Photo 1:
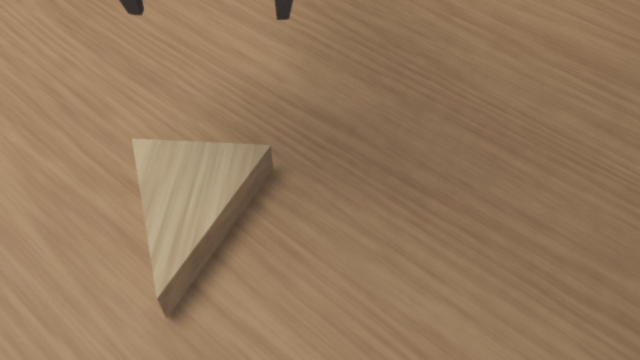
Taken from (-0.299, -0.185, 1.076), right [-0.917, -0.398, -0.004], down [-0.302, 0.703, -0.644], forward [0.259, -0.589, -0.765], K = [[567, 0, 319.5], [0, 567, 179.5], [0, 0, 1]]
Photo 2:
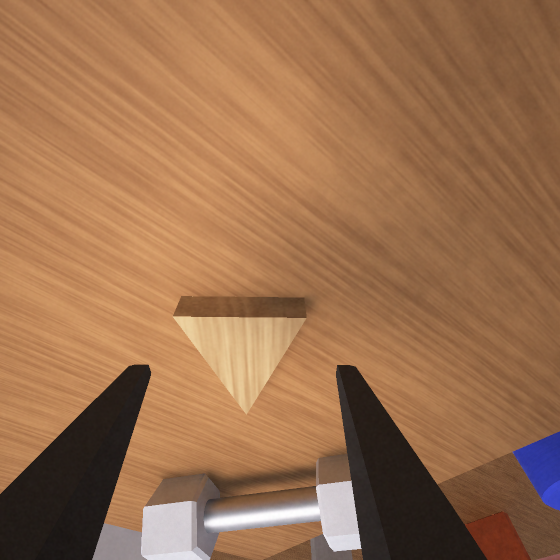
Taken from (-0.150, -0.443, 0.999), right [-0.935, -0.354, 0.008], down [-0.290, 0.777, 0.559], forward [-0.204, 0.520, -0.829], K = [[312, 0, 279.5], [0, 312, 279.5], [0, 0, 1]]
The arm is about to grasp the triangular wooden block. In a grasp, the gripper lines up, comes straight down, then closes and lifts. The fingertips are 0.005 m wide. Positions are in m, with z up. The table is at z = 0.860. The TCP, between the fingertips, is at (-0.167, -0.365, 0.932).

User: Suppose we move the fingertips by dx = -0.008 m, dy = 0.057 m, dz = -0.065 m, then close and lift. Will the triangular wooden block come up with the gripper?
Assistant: Yes
